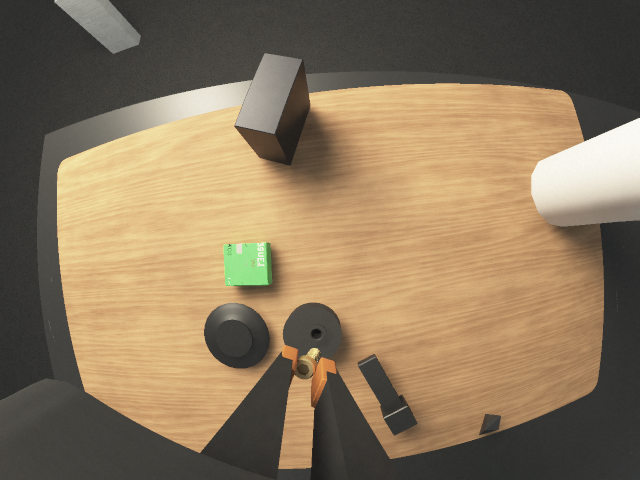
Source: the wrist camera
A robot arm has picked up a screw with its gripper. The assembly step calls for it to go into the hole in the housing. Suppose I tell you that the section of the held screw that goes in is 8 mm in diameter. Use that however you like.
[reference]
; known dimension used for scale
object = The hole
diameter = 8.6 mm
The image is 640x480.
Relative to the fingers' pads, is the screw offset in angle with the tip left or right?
Right
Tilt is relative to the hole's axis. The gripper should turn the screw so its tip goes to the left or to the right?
So the tip goes to the left.
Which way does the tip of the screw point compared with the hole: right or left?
Right
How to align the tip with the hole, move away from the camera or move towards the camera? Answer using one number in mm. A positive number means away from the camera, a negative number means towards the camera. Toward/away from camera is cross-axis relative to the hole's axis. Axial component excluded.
+5.4
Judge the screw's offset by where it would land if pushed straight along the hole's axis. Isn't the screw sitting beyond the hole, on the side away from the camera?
No
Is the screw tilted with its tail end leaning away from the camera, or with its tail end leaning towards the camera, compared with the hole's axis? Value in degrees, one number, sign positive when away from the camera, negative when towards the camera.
-2
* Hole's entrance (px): (316, 334)
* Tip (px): (314, 353)
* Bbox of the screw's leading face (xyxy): [308, 348, 320, 359]
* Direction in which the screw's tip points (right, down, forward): [0.18, 0.08, 0.98]
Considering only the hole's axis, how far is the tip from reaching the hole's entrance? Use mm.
Hard to tell at this size: about 51 to 78 mm. A closer look would help.
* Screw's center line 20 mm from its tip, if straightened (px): (312, 365)
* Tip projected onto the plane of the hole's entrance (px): (318, 328)
